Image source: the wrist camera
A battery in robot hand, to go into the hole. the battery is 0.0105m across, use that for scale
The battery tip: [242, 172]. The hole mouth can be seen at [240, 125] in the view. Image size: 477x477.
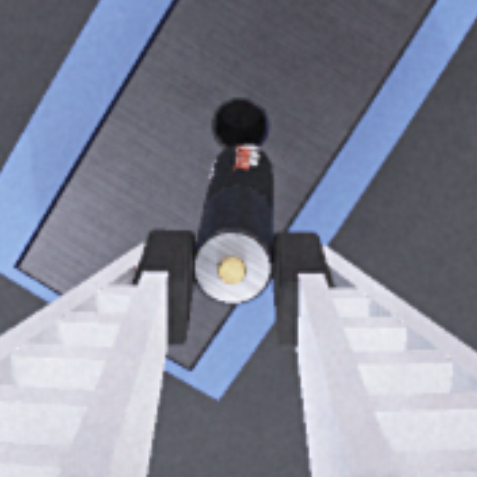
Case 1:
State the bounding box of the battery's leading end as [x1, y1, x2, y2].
[213, 144, 271, 200]
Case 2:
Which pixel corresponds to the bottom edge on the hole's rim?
[240, 150]
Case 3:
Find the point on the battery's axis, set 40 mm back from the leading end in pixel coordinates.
[233, 257]
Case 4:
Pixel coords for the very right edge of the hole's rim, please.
[266, 126]
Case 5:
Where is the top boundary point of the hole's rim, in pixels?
[240, 100]
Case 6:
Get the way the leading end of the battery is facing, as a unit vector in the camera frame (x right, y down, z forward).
[0.07, -0.20, 0.98]
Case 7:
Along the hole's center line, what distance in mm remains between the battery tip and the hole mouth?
Hard to tell when looking along the axis: about 39 to 60 mm. A side view would settle it.
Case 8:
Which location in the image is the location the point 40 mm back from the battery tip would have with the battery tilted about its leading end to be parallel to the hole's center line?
[238, 247]
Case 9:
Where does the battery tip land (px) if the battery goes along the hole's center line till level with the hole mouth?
[244, 125]
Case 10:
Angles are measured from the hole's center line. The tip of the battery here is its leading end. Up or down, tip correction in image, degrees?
Down 2°
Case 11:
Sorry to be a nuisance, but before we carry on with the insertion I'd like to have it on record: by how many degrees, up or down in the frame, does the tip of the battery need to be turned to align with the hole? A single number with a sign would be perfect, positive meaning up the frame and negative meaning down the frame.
-2°
